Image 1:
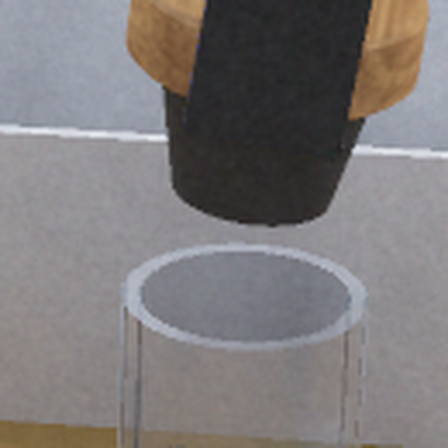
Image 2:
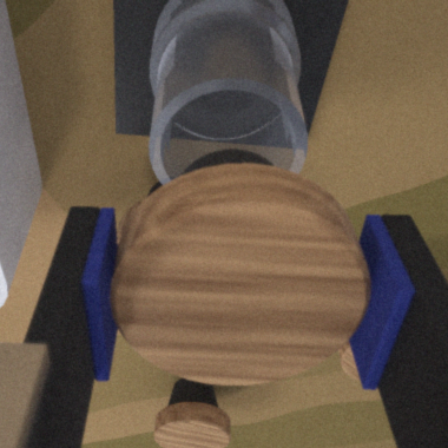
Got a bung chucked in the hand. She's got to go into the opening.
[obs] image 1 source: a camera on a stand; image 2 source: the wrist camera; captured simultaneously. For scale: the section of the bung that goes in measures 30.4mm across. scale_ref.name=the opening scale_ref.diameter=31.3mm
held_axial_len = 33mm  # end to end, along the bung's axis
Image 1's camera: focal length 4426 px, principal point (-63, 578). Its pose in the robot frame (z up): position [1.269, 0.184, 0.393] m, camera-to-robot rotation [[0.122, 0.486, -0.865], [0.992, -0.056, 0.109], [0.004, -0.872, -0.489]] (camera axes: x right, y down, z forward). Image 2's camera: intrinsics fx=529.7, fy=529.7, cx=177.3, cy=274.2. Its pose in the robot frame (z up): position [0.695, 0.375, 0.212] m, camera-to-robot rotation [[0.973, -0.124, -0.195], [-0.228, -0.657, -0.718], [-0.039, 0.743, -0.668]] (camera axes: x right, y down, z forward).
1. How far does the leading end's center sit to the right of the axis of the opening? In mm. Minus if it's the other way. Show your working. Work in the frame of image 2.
Leading end at (229, 199), opening at (227, 152)
Gap along the axis ≈ 17.0 mm
Pushed straight in, it lands at (227, 151)
Its miss has a component of 0.2 px to the right
Scale that way ≈ 4.34 px/mm
Offset = 0.2 / 4.34 = 0.0 mm
Answer: 0.0
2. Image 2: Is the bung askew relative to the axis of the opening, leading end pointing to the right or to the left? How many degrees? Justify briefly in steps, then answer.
Leading end at (229, 199)
30 mm back along its center line: (237, 300)
If it were straight, that would be at (234, 312)
The difference has a component of 3.8 px to the right
At about 5.91 px/mm, that's 3.8 / 5.91 = 0.6 mm
Its rear end leans asin(0.6 / 30) = 1° that way, so its leading end points to the left
Answer: left, 1°
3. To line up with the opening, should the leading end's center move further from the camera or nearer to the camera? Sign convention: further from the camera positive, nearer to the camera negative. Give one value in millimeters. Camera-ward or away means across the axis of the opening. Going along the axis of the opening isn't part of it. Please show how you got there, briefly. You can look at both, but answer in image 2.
Image 2: leading end at (229, 199), opening at (227, 152)
Image 1: leading end at (251, 190), opening at (245, 295)
Let g be the gap along the axis, d the offset away from image 2's camera, and s the offset to the right in image 2
s ≈ 0.1 mm
In image 2 it looks 9.6 mm out along the axis: 0.58 g + 0.82 d = 9.6
In image 1 it looks 15.3 mm out along the axis: 0.9 g - 0.03 d - 0.43 s = 15.3
Solving: g = 17.0 mm, d = -0.3 mm
Answer: +0.3
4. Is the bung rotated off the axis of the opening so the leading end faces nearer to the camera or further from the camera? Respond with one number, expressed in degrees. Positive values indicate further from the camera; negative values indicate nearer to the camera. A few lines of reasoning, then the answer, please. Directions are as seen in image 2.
Leading end at (229, 199)
30 mm back along its center line: (237, 300)
If it were straight, that would be at (234, 312)
The difference has a component of 10.9 px nearer to the camera
At about 3.67 px/mm, that's 10.9 / 3.67 = 3.0 mm
Its rear end leans asin(3.0 / 30) = 6° that way, so its leading end points further from the camera
Answer: +6
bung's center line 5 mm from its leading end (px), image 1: (255, 159)
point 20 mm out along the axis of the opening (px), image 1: (250, 171)
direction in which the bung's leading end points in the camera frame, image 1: [-0.10, 0.86, 0.51]
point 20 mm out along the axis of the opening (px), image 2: (229, 209)
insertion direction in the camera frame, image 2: [0.04, -0.74, 0.67]
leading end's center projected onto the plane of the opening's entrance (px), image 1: (246, 295)
